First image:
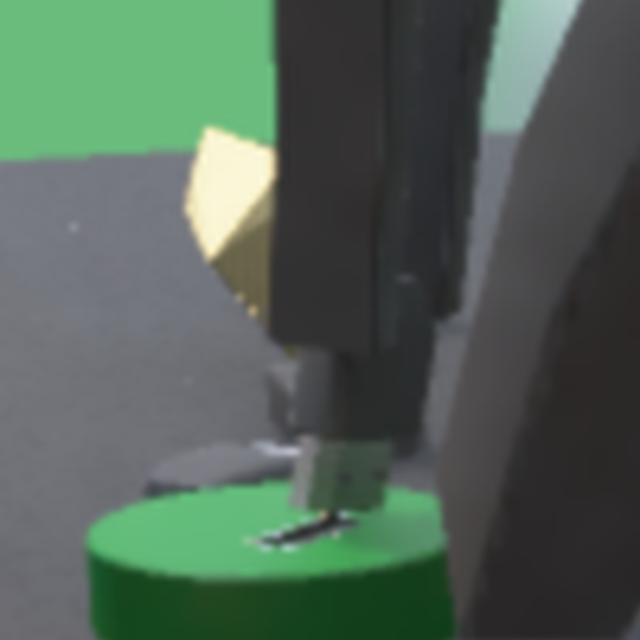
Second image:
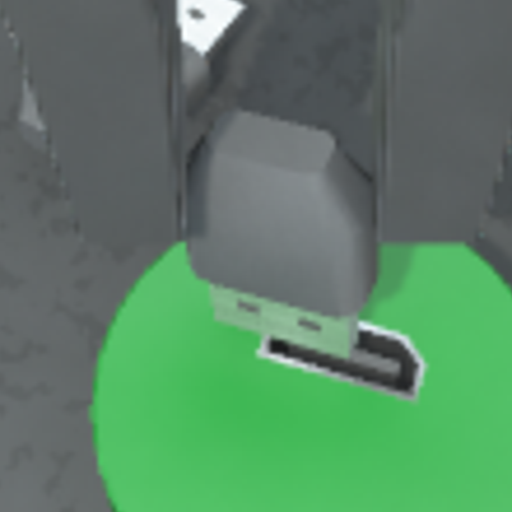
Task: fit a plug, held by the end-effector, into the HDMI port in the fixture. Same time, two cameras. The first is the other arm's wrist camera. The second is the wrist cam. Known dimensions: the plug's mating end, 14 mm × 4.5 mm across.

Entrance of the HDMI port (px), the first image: (310, 531)
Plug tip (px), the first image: (342, 507)
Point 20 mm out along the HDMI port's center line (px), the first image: (303, 359)
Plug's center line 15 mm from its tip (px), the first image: (362, 381)
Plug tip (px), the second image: (289, 322)
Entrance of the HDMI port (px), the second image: (344, 349)
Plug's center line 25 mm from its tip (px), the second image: (272, 156)
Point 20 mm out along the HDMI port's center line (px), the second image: (356, 257)
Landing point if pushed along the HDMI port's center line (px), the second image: (289, 330)
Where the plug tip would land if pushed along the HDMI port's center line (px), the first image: (342, 521)

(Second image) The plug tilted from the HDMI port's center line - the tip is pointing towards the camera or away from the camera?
Towards

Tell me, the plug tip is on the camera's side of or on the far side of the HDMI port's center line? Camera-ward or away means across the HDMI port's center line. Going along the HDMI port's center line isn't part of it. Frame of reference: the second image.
Far side

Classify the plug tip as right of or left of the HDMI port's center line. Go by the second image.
Left

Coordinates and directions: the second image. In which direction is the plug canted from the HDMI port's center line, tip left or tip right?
Right

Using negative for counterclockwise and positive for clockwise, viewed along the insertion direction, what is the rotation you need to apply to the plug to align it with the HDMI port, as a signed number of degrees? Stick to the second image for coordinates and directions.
-4°

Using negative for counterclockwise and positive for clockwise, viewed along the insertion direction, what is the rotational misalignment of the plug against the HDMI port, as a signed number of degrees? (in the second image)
+4°

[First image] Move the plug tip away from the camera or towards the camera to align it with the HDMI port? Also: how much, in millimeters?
Towards, 4.4 mm

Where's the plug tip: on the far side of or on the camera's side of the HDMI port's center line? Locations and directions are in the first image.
Far side

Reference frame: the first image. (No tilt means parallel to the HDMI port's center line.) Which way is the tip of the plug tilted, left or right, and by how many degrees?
Left, 11 degrees

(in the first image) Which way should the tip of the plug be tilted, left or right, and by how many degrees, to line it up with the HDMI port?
Right, 11 degrees
